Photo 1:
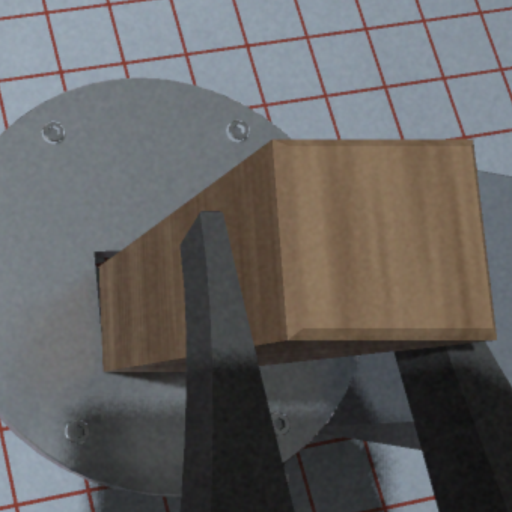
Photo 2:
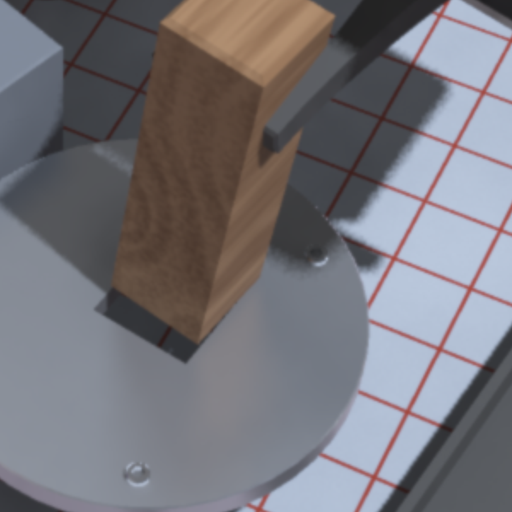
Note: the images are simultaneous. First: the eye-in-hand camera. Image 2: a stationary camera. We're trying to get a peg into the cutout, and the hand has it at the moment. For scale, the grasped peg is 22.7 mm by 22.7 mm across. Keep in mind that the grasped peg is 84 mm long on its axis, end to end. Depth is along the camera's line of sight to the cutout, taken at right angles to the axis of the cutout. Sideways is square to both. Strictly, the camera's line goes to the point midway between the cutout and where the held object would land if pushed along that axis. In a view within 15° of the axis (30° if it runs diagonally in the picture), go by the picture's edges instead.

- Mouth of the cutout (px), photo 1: [151, 302]
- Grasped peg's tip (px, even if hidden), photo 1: [151, 319]
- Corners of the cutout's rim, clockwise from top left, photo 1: [93, 251], [197, 249], [209, 354], [103, 357]
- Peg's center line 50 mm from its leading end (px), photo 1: [253, 283]
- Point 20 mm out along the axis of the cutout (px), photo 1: [189, 283]
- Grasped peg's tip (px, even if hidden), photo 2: [184, 284]
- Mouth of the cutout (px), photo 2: [170, 299]
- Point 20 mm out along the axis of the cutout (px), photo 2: [174, 243]
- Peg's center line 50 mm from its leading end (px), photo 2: [220, 134]
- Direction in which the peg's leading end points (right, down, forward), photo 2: [-0.06, 0.54, 0.84]
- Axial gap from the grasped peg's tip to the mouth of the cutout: 1 mm
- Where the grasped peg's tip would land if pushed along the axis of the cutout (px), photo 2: [184, 288]
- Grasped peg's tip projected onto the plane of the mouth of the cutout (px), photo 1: [149, 320]
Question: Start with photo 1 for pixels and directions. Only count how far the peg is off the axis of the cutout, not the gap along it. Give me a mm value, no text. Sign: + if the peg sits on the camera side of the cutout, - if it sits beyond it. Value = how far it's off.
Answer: 2
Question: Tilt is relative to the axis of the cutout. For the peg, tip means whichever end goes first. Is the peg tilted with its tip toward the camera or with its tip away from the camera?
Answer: It's tilted 5° with its tip away from the camera.
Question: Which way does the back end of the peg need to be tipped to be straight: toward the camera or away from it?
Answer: The back end needs to be tipped away from the camera.
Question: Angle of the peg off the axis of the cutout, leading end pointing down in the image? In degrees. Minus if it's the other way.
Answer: -1
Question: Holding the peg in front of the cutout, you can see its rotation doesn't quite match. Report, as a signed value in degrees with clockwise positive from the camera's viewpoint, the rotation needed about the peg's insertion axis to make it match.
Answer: -2 degrees
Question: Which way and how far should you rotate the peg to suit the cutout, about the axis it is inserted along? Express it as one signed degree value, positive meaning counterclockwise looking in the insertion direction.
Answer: +2°
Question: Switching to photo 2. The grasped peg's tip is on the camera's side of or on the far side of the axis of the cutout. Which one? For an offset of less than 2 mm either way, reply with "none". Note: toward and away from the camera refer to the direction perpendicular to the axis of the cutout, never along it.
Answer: Far side
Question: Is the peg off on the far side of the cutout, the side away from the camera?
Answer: Yes
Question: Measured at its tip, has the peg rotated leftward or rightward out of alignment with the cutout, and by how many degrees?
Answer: Leftward, 5°
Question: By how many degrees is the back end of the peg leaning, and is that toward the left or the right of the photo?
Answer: 5°, toward the right.
